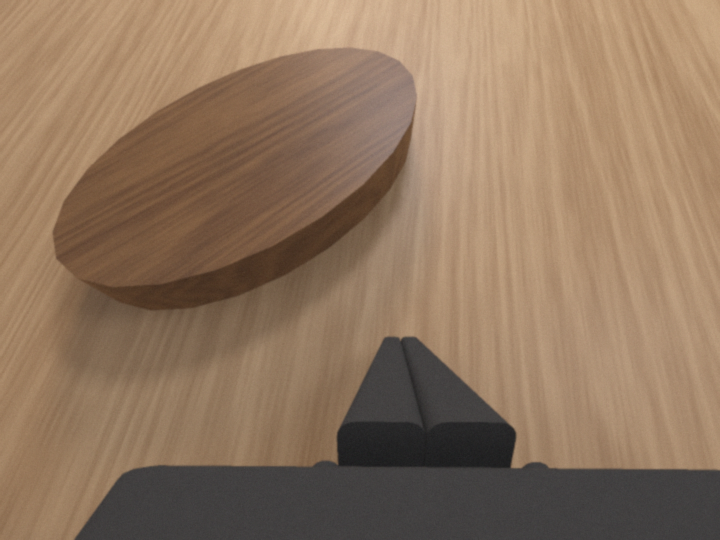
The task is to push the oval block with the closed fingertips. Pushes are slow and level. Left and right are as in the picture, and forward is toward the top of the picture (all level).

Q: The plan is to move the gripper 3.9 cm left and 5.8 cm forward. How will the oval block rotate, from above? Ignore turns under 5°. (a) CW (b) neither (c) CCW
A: b
